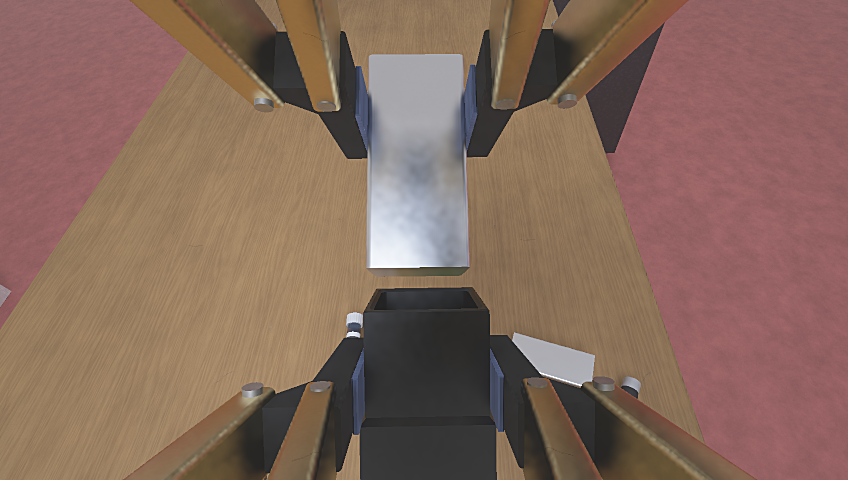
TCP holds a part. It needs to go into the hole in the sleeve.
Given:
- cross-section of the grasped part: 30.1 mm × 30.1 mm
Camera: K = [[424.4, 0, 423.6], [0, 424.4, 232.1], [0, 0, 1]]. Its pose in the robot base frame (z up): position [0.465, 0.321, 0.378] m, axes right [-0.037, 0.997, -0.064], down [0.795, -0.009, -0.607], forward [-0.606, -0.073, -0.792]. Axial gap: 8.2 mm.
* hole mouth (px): (425, 297)
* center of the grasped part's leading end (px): (418, 272)
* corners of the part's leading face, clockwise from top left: (365, 267), (470, 266), (460, 275), (375, 276)
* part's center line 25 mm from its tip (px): (417, 196)
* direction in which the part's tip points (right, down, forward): [0.01, 0.98, -0.19]
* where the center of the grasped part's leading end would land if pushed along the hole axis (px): (418, 297)

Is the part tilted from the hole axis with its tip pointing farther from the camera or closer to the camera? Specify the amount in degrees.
13.7 degrees closer

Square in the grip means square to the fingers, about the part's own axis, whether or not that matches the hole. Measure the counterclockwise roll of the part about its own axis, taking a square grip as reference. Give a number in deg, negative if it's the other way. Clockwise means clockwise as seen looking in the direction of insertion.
0.1

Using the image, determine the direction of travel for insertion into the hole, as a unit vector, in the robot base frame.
[0.76, 0.00, -0.65]

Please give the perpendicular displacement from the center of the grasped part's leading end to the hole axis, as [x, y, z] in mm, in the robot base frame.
[-0.2, 2.2, -0.2]

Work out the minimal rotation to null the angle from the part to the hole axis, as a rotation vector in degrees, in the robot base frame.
[-1, 14, -1]

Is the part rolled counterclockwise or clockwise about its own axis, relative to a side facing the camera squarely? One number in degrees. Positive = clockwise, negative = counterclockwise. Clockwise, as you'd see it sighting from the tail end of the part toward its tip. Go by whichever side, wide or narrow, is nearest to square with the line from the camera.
0.2

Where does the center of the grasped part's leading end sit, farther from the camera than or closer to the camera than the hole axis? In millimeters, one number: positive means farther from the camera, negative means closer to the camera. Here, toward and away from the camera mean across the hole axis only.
-0.1
